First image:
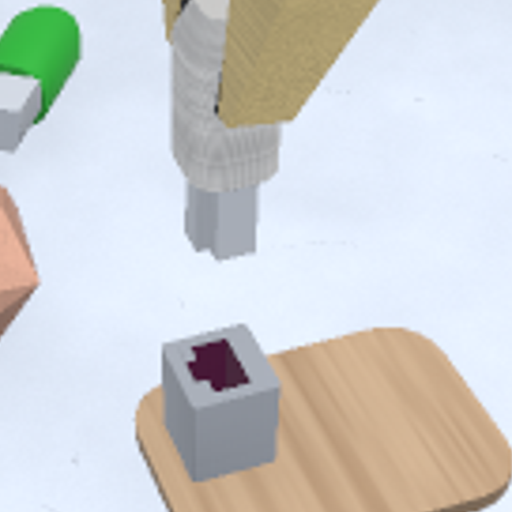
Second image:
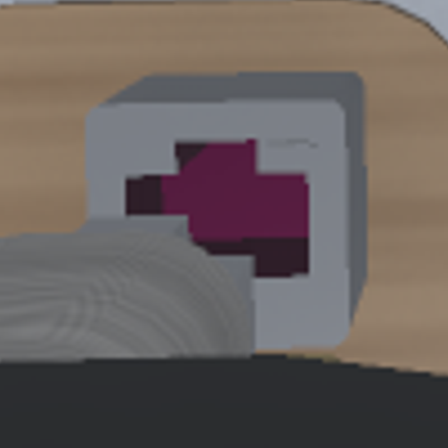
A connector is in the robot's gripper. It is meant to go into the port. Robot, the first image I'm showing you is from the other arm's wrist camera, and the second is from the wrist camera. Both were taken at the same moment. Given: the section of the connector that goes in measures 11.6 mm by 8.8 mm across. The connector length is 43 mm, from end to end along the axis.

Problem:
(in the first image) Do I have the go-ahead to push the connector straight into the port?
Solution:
Yes. It's lined up and straight, so slide it straight in.
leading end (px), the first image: (222,236)
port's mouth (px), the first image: (220,364)
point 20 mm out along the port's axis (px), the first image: (222,279)
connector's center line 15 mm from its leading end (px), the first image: (224,161)
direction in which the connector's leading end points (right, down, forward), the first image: [0.04, 0.73, 0.68]
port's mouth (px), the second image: (217,226)
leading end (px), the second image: (143,319)
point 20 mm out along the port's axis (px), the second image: (171,286)
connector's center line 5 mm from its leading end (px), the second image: (126,341)
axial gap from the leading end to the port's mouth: 29.3 mm
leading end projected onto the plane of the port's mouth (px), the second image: (217,225)
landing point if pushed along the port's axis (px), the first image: (219,364)
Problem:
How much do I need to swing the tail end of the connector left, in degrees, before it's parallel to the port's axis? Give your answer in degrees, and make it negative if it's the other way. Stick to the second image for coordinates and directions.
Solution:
-0.4
